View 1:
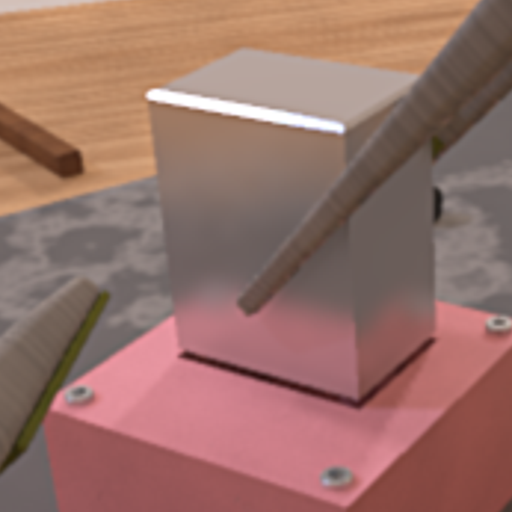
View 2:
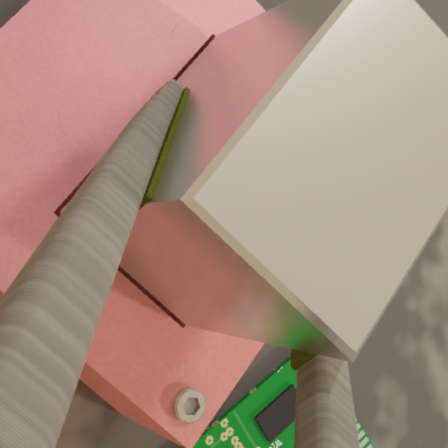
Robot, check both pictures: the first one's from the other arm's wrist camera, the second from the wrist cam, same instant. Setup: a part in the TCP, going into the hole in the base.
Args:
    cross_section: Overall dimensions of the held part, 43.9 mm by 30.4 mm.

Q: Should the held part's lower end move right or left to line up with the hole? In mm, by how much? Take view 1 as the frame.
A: 0.0 mm
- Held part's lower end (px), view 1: (307,343)
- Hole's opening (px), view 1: (308,347)
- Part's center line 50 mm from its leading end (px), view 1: (290,114)
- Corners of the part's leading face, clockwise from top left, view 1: (184,350), (264,294), (430,336), (357,400)
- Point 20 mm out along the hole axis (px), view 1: (301,261)
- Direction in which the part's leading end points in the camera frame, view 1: [0.05, 0.88, 0.48]
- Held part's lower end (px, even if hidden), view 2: (200,175)
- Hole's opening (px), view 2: (198,175)
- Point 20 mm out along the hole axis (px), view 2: (245,167)
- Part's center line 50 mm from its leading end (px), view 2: (344,152)
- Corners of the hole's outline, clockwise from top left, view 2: (212,33), (320,144), (183,328), (53,212)
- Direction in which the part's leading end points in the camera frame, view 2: [-0.49, 0.17, 0.85]
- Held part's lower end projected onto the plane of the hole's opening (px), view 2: (198,175)
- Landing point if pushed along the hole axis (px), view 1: (308,348)
